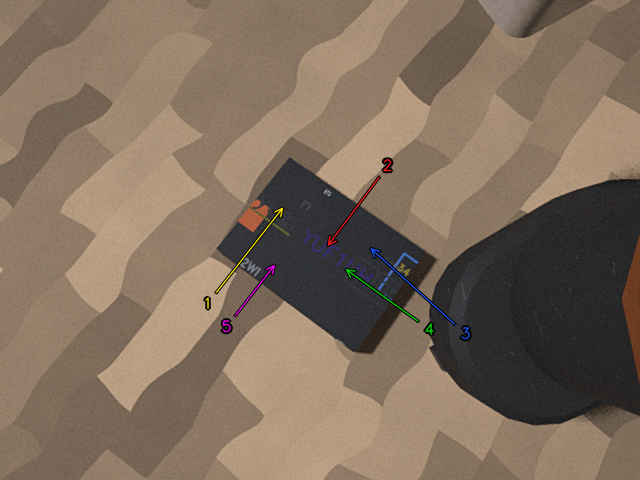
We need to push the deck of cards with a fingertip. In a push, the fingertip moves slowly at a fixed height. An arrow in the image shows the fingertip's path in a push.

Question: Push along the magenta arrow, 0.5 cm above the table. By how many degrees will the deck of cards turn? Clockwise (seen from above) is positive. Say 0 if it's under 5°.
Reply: 16
